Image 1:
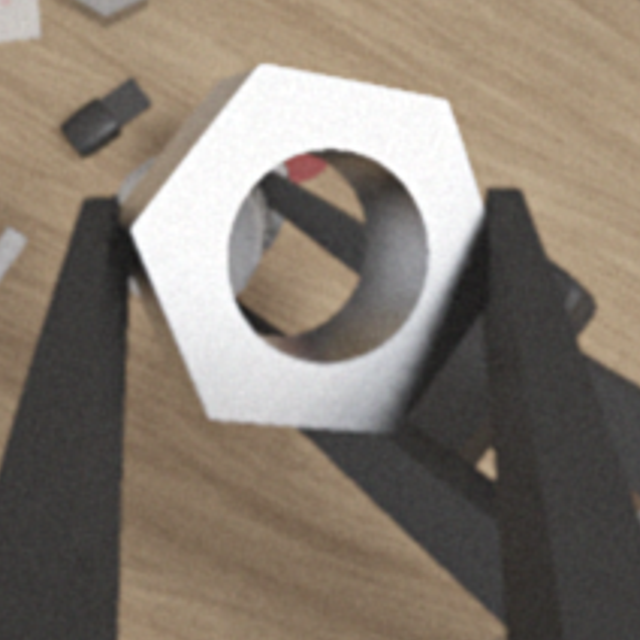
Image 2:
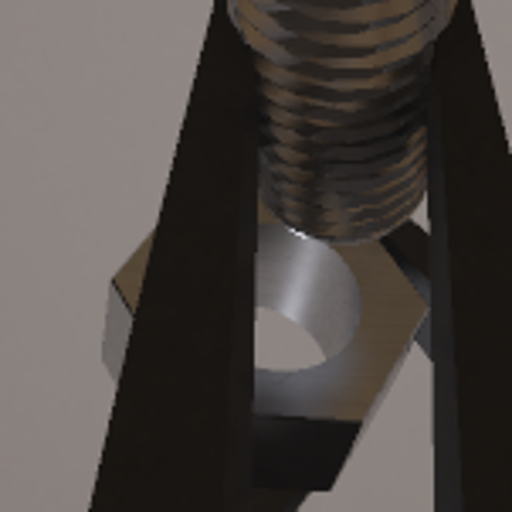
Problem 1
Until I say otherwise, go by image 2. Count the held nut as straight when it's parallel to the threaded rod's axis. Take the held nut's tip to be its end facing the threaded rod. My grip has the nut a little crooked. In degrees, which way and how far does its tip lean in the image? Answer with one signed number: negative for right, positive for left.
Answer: -13°
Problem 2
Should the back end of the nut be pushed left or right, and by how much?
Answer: Right, 13°
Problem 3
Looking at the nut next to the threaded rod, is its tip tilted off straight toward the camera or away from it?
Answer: Its tip is tilted off away from the camera.
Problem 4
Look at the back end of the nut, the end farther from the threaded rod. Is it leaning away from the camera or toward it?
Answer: Toward it
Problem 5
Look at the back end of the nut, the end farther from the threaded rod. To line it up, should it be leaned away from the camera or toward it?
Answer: Away
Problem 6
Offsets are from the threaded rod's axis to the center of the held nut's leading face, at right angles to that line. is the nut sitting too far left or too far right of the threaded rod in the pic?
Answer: too far left
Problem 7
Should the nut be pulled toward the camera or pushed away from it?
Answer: pushed
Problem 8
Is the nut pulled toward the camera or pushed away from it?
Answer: pulled
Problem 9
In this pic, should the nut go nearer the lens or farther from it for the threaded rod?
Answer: Farther
